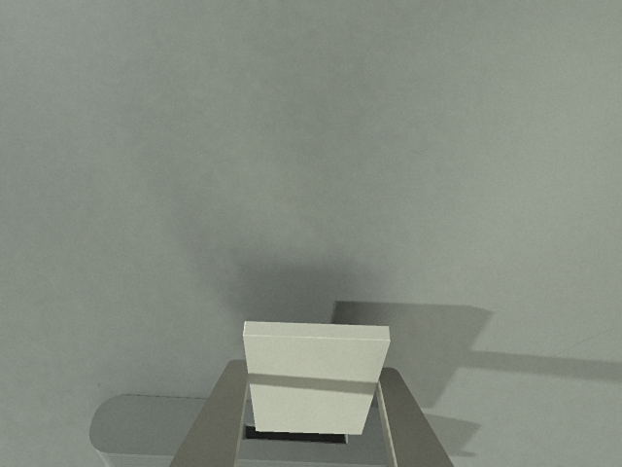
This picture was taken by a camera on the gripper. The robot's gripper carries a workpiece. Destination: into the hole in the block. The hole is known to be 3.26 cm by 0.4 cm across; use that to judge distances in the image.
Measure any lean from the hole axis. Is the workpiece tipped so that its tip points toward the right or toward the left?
Its tip points toward the right.

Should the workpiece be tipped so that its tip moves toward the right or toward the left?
Its tip should move toward the left.

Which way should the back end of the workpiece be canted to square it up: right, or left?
It should be canted right.

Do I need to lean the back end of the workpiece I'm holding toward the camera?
No.

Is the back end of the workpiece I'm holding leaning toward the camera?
Yes.

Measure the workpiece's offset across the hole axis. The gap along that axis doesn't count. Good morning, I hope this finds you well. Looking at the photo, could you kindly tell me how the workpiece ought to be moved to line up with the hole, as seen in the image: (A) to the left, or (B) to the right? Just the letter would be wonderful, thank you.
A
